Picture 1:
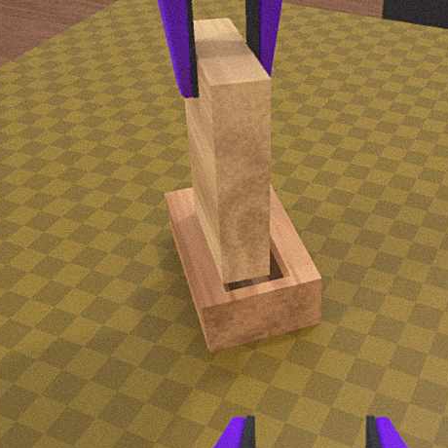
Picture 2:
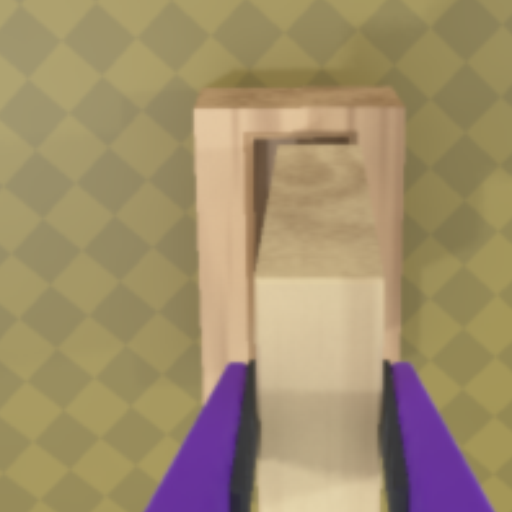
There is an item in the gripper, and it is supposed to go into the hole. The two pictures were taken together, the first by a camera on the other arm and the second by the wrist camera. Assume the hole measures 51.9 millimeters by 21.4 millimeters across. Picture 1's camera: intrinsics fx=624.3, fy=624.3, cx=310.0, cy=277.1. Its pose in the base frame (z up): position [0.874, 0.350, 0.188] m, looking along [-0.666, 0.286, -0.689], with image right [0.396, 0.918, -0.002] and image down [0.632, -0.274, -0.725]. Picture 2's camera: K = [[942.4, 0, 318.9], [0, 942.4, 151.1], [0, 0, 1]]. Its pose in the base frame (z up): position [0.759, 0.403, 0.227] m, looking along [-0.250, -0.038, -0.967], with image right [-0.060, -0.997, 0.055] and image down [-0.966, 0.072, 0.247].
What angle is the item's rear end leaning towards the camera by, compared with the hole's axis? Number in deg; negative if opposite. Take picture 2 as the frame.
0
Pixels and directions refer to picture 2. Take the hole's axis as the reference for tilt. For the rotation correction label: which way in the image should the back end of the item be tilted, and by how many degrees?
Right, 3°
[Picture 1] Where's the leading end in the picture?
(230, 241)
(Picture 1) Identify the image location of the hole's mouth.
(239, 238)
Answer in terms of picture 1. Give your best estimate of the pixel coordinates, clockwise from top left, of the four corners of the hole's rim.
(199, 207), (247, 197), (284, 273), (229, 287)
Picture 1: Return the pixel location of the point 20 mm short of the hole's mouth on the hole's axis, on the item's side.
(235, 198)
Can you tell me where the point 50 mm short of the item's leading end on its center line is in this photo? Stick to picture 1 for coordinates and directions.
(224, 129)
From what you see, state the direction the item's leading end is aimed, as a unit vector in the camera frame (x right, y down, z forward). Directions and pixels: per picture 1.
[-0.05, 0.74, 0.68]
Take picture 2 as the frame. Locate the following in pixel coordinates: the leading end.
(319, 248)
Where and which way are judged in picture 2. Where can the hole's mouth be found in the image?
(301, 250)
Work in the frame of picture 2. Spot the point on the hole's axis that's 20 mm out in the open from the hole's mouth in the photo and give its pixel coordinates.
(305, 284)
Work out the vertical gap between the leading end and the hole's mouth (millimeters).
1 mm
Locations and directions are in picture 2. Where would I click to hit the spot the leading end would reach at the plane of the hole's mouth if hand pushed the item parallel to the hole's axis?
(319, 247)
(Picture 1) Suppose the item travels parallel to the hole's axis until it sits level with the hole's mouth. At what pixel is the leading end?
(230, 242)
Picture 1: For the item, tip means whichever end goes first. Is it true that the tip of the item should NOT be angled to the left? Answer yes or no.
yes
